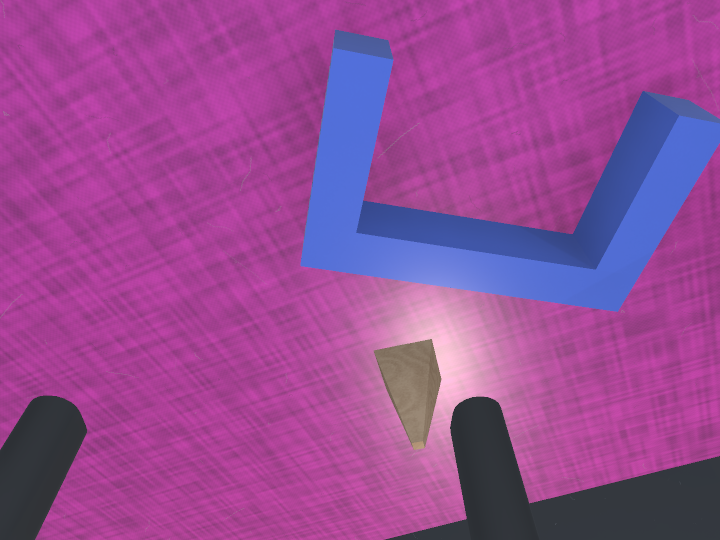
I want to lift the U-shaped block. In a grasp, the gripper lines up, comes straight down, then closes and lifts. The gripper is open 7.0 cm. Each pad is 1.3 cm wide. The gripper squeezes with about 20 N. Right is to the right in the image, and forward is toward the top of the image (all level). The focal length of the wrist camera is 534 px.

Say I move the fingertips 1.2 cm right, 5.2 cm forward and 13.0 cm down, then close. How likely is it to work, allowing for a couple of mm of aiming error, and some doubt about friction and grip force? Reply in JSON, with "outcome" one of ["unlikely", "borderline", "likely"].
{"outcome": "unlikely"}

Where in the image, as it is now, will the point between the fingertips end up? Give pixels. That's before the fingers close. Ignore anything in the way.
(338, 4)

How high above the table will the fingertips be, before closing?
1.0 cm

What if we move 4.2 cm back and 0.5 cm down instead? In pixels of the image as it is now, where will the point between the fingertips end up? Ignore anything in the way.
(288, 515)

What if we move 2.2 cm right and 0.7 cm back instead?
(381, 439)

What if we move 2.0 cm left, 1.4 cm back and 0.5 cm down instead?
(182, 446)

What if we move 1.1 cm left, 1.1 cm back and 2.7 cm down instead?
(241, 360)

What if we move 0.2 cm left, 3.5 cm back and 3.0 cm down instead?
(289, 416)
